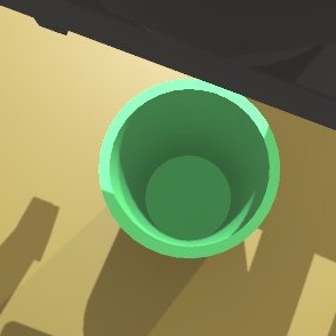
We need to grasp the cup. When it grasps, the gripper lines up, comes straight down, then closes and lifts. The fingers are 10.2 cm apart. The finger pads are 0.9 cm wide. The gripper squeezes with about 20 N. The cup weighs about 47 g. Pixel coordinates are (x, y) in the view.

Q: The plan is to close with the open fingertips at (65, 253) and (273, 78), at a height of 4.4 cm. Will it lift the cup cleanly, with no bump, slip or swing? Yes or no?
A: Yes
